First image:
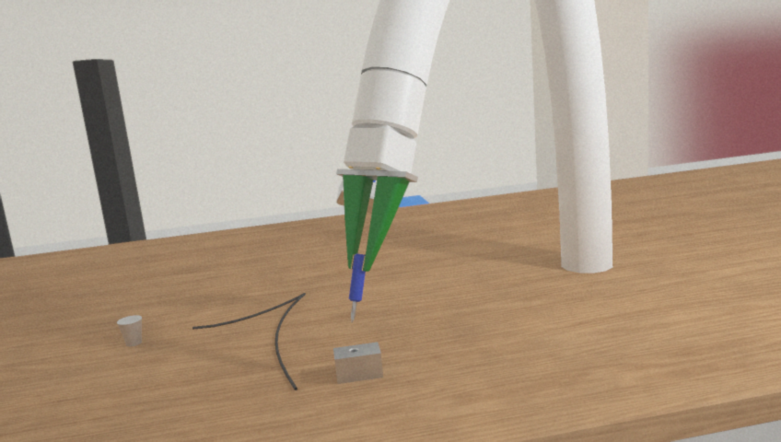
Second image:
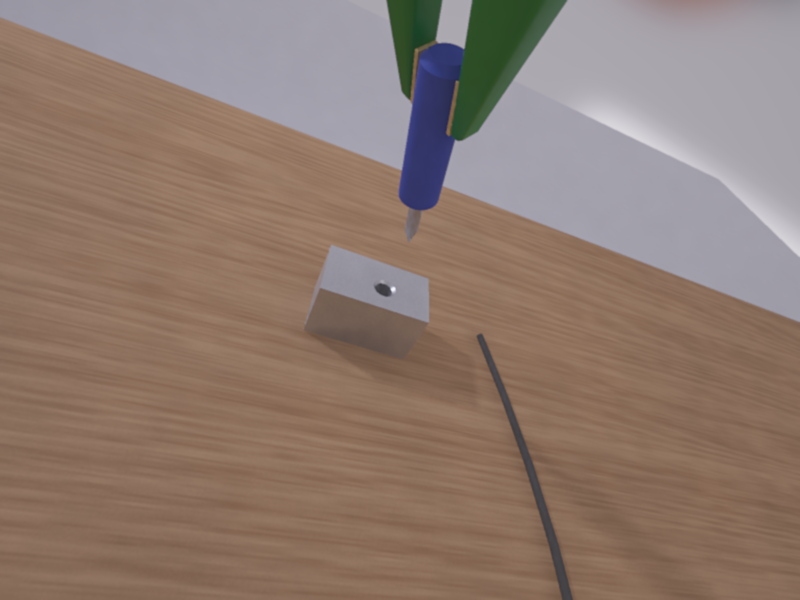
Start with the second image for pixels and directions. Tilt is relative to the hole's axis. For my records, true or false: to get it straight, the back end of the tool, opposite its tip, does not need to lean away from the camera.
False
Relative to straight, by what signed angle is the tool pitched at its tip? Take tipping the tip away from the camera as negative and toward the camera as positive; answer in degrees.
-19°
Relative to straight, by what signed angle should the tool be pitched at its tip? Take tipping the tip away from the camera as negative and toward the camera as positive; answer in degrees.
+19°
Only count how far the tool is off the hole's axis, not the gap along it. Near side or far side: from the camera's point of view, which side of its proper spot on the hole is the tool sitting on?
Near side
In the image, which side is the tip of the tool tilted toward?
Right
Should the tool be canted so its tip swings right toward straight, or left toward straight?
Left
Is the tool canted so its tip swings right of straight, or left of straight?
Right
